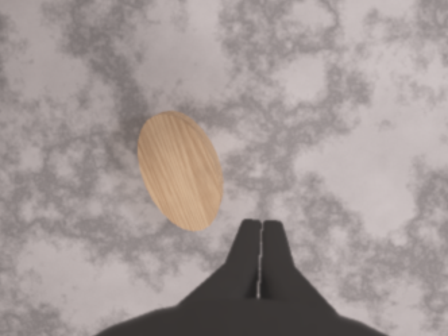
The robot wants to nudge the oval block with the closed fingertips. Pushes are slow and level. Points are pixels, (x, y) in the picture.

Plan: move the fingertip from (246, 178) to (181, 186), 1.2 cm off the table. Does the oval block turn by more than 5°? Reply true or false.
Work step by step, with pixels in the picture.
In the picture, it goes mostly left.
The center of mass is at (182, 169).
The push's line passes below the center of mass.
Pushing left, below the center of mass, turns it clockwise.
Answer: true
